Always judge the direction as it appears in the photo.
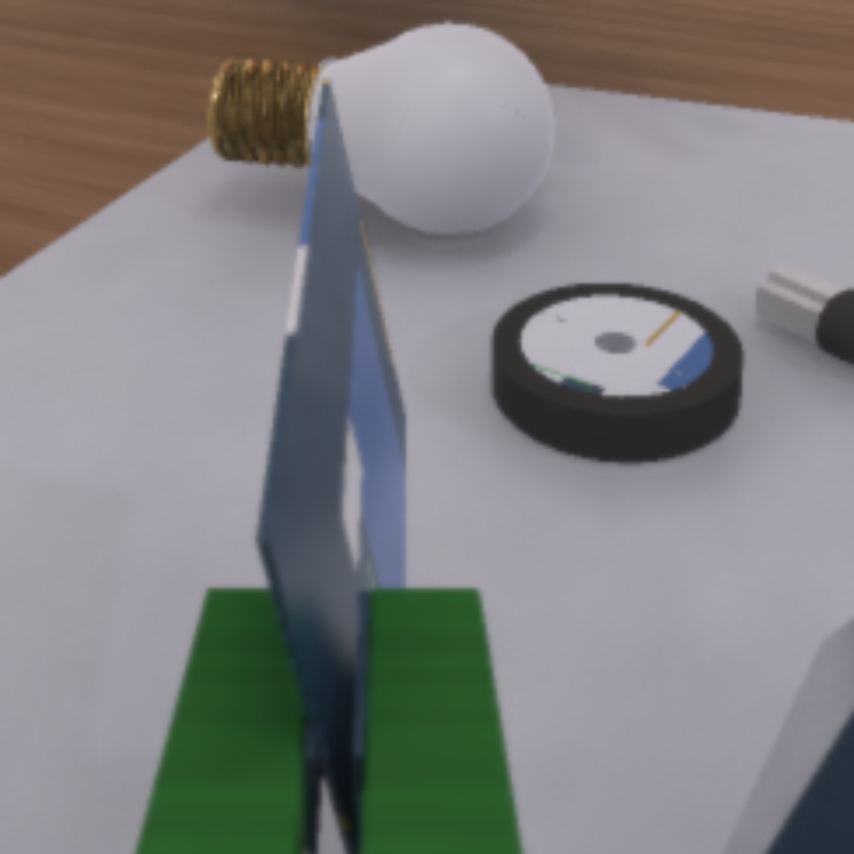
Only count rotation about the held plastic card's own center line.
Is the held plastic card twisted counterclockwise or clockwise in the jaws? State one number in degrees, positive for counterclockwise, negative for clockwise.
11
